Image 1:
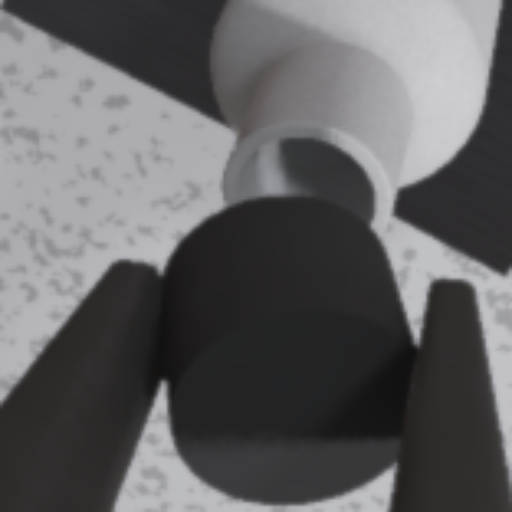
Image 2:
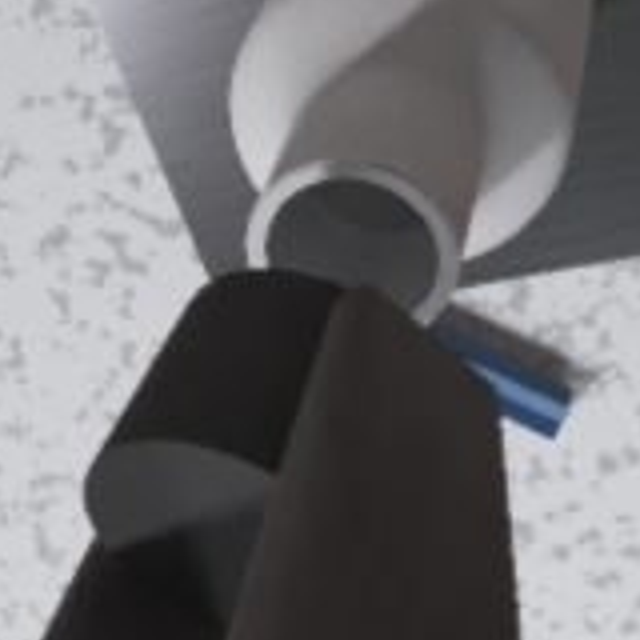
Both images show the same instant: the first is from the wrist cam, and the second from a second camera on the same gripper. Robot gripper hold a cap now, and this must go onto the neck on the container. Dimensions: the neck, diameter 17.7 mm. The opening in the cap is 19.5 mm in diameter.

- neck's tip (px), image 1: x=305, y=197
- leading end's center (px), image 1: x=275, y=292
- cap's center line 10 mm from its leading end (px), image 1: x=289, y=360
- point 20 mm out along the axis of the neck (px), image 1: x=266, y=319
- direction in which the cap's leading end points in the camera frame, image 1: [-0.22, -0.68, 0.70]
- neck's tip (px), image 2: x=351, y=256
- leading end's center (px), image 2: x=316, y=375
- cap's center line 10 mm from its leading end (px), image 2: x=264, y=475
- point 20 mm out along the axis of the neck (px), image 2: x=304, y=396
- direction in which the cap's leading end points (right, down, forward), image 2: [0.31, -0.78, 0.54]
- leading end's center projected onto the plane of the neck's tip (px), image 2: x=354, y=261
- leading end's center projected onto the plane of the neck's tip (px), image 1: x=307, y=193

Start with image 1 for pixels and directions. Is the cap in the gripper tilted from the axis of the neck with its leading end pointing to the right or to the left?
left

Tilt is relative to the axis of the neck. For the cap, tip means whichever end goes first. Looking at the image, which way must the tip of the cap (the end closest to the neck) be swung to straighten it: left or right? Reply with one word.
right
